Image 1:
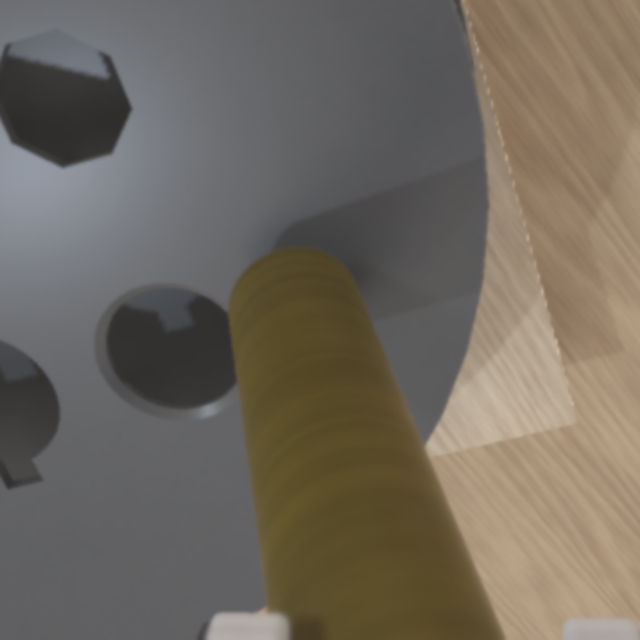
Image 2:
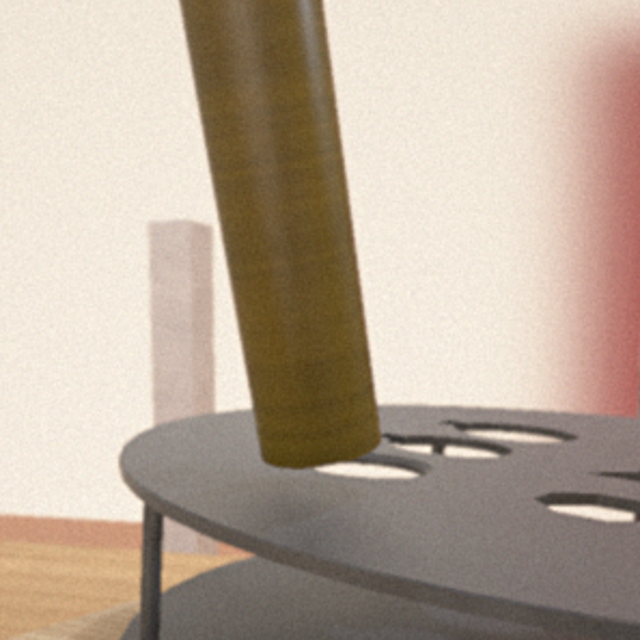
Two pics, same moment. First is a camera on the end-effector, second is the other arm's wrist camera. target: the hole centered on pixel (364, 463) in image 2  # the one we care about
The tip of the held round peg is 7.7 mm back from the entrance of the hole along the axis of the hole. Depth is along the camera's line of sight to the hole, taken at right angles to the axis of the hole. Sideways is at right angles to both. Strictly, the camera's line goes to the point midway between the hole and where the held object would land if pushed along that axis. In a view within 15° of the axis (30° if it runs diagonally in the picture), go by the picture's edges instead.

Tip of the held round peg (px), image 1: (294, 306)
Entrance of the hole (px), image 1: (173, 353)
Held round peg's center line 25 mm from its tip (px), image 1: (314, 379)
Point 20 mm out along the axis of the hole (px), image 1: (143, 412)
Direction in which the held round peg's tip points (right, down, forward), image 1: [-0.26, -0.37, 0.89]
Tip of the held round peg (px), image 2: (321, 446)
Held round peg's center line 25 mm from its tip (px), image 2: (301, 321)
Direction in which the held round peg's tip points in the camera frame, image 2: [0.16, 0.92, 0.35]
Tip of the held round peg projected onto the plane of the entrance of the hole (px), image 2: (318, 485)
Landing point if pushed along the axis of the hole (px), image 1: (300, 287)
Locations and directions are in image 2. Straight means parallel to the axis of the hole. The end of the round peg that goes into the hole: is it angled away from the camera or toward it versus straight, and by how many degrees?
Away from the camera, 10°
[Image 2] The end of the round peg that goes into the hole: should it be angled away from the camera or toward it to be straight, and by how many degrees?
Toward the camera, 10°
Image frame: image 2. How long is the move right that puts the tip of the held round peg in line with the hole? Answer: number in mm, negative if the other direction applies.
9
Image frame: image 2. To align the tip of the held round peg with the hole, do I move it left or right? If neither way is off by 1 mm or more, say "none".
Right
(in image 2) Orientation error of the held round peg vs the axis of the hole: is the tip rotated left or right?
Right
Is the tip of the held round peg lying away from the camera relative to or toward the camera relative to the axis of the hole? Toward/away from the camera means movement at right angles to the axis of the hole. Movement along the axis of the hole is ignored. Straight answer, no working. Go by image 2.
Toward
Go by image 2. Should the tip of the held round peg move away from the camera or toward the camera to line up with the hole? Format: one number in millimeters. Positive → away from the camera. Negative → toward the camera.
28
